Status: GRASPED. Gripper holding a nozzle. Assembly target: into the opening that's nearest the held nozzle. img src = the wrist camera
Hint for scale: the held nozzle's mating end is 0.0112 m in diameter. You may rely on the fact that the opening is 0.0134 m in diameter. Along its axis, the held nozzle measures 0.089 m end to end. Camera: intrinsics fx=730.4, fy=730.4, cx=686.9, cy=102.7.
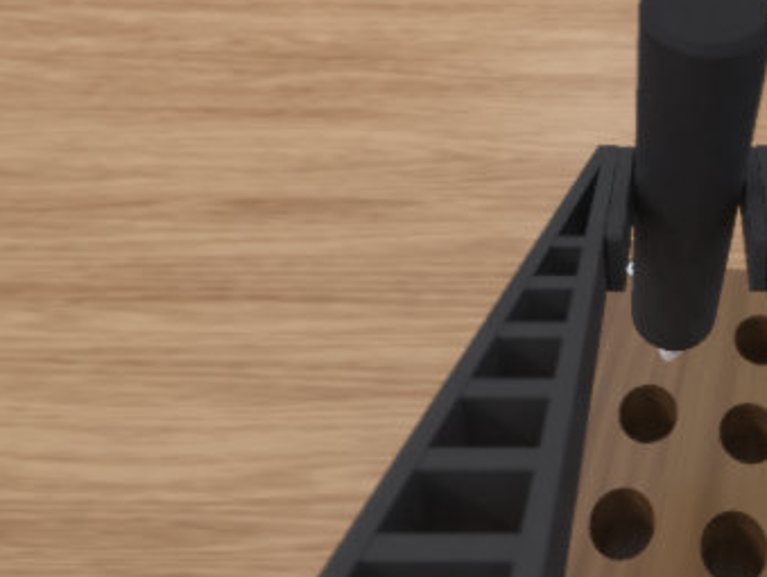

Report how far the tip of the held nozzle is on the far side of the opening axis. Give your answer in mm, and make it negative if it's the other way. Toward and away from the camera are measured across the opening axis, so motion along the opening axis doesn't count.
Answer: -2.3
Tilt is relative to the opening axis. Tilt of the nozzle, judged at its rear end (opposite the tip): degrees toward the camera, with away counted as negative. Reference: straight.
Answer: 5°
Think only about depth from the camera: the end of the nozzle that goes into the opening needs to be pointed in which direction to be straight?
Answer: Toward the camera
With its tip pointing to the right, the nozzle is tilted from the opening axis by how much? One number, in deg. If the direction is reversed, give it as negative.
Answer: -3
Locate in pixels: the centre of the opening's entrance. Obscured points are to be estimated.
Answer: (648, 413)
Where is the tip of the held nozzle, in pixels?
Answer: (668, 355)
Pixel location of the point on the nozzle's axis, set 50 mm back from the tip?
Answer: (685, 210)
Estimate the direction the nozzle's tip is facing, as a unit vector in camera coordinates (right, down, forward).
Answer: [-0.07, 0.68, 0.73]
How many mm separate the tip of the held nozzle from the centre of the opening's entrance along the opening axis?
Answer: 28.9 mm
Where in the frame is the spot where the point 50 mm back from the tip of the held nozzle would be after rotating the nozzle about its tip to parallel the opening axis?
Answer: (663, 187)
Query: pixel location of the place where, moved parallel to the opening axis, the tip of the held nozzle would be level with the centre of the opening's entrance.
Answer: (671, 421)
